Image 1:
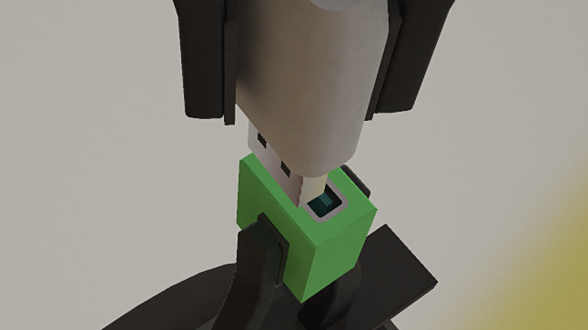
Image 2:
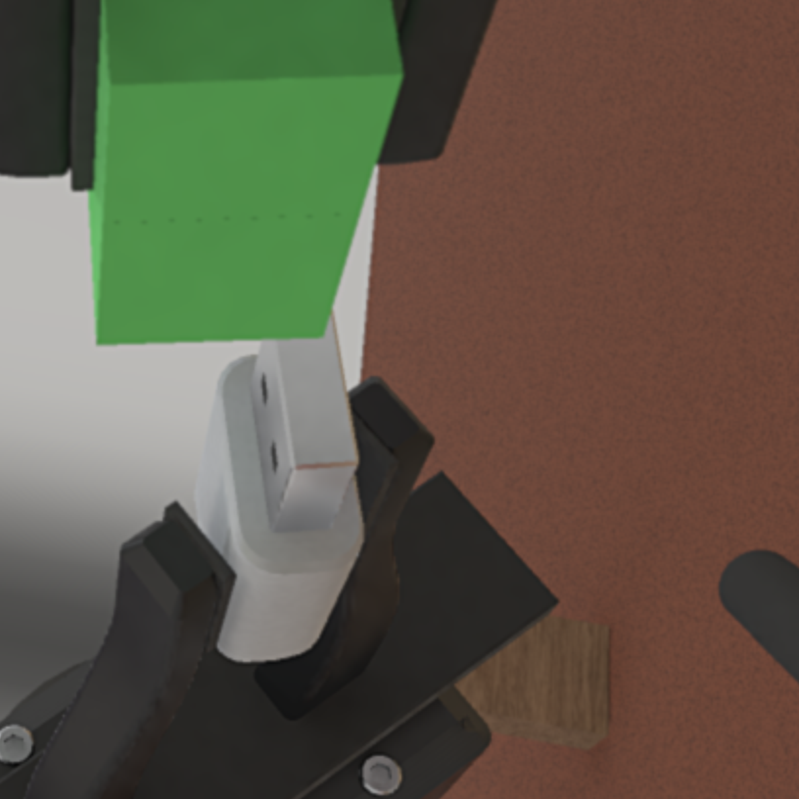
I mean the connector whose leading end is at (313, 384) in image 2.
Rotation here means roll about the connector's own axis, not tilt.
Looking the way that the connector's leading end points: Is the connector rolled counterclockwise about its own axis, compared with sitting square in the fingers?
Yes
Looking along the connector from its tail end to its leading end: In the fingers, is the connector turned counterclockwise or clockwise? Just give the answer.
Counterclockwise
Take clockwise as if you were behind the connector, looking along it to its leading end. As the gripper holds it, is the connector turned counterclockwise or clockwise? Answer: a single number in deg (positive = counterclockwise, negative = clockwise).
31.3
